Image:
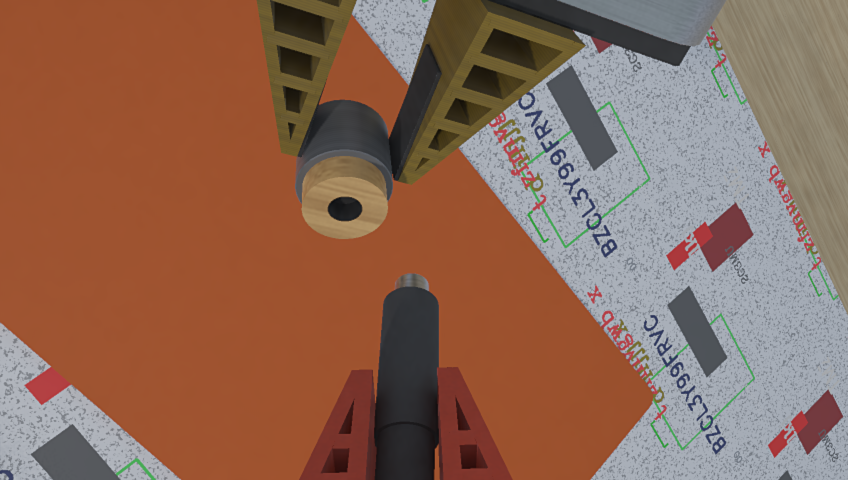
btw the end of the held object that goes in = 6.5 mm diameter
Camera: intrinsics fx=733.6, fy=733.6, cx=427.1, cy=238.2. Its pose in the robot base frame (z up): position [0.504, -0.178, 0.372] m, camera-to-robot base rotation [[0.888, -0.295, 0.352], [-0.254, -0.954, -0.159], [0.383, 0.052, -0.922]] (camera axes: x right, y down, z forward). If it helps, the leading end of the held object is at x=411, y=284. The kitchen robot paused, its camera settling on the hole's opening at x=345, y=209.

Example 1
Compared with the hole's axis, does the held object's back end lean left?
yes
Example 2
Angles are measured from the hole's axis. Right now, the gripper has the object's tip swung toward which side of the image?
Right
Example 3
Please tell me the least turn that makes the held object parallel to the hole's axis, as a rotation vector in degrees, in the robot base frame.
[3, 4, 5]
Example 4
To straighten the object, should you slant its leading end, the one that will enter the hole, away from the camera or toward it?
toward
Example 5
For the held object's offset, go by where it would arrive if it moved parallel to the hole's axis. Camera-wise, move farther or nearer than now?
Nearer
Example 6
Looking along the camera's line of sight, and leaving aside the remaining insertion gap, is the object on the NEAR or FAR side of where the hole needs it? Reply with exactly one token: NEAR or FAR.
FAR
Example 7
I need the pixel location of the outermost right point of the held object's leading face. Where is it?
x=428, y=284
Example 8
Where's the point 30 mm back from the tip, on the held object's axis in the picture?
x=406, y=420
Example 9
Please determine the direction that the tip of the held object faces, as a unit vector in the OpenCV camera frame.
[0.01, -0.67, 0.74]
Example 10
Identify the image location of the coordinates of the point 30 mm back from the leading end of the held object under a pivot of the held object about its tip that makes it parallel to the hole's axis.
x=426, y=426
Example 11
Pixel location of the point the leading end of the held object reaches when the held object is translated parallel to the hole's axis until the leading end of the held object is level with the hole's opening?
x=403, y=210
